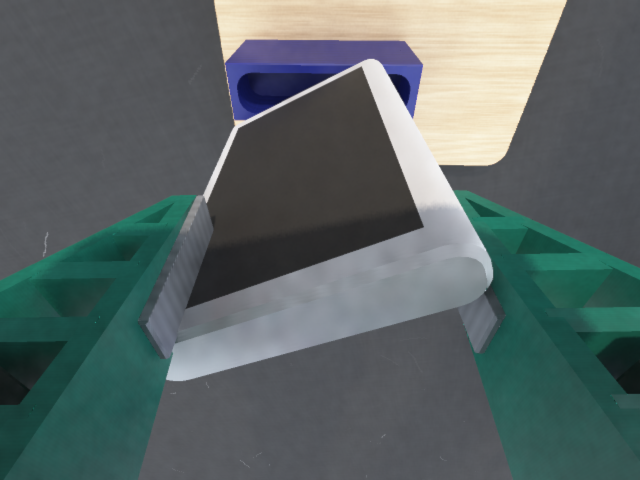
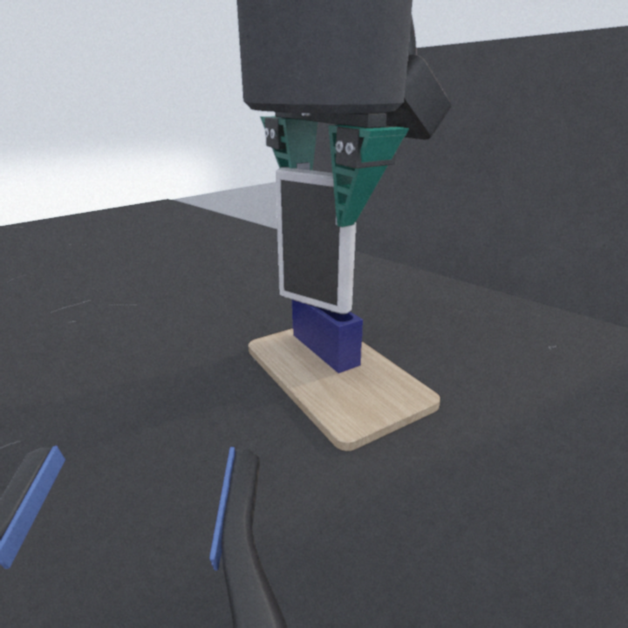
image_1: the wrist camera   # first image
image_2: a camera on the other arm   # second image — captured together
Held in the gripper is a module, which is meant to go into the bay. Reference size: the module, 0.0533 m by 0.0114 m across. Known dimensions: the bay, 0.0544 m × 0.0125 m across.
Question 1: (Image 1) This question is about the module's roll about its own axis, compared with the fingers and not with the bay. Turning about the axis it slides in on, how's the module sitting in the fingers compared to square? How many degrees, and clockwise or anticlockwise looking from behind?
25 degrees anticlockwise

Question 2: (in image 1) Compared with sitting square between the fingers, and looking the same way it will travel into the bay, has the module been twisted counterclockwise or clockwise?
counterclockwise

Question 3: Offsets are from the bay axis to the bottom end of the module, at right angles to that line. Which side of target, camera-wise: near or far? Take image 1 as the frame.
Far.

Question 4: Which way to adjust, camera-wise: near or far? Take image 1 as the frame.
Near.

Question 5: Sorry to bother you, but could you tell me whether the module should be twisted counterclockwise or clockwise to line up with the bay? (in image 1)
Clockwise

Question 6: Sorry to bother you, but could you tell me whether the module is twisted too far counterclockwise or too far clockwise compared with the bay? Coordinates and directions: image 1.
Counterclockwise
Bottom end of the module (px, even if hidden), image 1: [305, 110]
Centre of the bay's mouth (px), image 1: [323, 94]
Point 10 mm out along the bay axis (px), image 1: [322, 105]
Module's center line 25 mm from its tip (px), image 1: [303, 144]
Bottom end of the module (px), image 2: [314, 301]
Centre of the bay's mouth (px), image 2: [324, 305]
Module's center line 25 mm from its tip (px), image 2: [314, 266]
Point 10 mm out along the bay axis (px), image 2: [324, 291]
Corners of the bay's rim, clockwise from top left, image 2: [296, 293], [311, 289], [356, 318], [340, 323]
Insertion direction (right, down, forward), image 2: [0.01, 0.90, 0.44]
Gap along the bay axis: 1.3 mm
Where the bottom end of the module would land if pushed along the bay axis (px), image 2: [314, 303]
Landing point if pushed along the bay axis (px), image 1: [305, 108]

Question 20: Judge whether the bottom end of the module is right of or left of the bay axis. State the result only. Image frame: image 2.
Left

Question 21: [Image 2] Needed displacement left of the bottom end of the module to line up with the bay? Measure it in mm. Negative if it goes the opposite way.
-6.7
